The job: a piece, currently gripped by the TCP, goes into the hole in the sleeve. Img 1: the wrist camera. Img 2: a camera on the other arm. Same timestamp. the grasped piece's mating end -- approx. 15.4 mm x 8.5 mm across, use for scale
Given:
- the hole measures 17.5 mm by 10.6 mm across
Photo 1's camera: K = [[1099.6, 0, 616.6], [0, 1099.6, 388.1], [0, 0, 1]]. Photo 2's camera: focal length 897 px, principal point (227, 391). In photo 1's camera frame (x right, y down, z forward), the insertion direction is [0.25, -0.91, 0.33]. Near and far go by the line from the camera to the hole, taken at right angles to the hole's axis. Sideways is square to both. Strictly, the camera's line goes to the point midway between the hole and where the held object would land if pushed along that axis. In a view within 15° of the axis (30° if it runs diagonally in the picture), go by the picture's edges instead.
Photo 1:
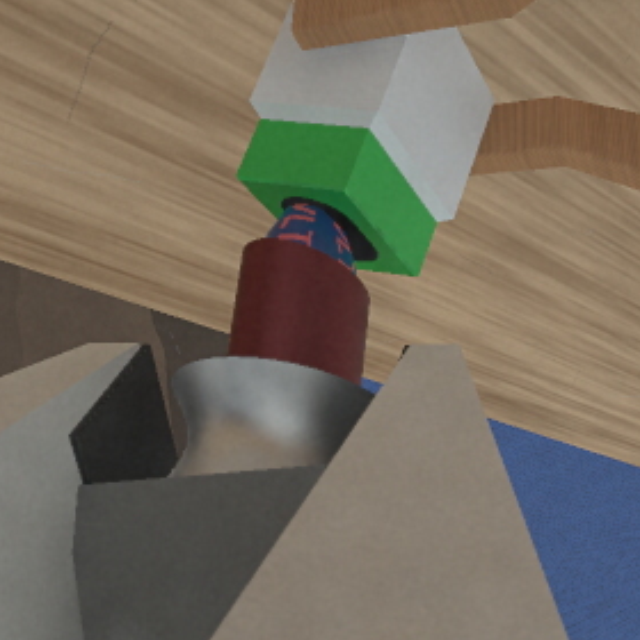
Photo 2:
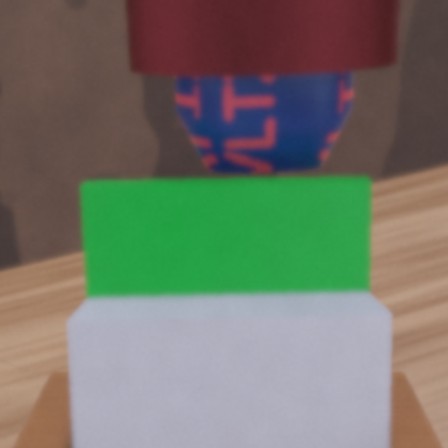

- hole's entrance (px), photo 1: (331, 230)
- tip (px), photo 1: (315, 224)
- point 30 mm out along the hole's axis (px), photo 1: (254, 430)
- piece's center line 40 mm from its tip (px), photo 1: (279, 511)
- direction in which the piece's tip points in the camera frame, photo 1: [0.01, -0.93, 0.38]
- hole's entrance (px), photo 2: (222, 180)
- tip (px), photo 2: (264, 165)
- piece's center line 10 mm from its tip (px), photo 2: (264, 46)
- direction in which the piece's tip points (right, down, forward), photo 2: [0.02, 0.90, 0.44]
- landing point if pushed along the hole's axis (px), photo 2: (264, 180)
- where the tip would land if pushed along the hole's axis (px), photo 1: (319, 216)

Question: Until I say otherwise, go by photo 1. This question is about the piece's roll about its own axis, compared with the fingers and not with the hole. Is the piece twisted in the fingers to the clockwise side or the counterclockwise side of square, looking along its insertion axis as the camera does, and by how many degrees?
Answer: the counterclockwise side, 15 degrees

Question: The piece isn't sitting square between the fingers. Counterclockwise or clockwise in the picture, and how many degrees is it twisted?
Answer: Counterclockwise, 15°

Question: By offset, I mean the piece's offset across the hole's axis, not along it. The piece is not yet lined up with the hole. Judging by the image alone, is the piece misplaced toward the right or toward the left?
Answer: Toward the left

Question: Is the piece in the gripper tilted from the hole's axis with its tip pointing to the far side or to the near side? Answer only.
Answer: far side

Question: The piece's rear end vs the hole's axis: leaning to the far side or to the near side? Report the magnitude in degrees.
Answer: near side, 8°

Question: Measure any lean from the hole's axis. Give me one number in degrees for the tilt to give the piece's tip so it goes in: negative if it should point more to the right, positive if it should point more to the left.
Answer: -12°

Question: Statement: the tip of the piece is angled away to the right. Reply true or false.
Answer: false

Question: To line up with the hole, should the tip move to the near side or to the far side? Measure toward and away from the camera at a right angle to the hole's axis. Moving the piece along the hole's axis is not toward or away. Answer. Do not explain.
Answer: far side

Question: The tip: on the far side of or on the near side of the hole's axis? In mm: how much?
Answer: near side, 3 mm

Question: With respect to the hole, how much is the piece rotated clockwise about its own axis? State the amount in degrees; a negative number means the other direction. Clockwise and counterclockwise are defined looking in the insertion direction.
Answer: -2

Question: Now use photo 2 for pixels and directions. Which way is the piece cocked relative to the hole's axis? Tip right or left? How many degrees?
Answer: 0°
